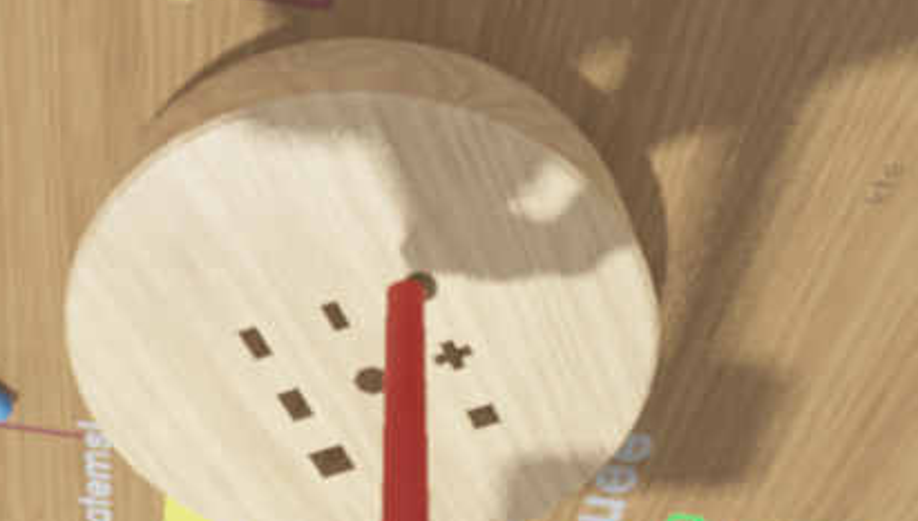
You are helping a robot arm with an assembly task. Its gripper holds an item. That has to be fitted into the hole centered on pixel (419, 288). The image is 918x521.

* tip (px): (405, 293)
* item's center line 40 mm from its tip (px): (405, 467)
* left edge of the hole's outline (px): (399, 288)
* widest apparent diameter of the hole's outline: 39 px
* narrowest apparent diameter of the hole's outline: 32 px
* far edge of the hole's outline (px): (419, 303)
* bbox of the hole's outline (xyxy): [399, 271, 438, 303]
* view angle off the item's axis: 47°
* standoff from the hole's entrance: 12.2 mm
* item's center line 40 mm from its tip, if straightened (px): (403, 436)
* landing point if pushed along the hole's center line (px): (405, 259)
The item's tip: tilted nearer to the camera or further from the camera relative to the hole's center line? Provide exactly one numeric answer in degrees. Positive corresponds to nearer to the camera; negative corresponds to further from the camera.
11
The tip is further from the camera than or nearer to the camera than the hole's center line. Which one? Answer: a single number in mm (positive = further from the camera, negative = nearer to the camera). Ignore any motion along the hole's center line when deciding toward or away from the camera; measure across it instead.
-7.4
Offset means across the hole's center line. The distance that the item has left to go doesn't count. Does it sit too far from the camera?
No.
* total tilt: 11°
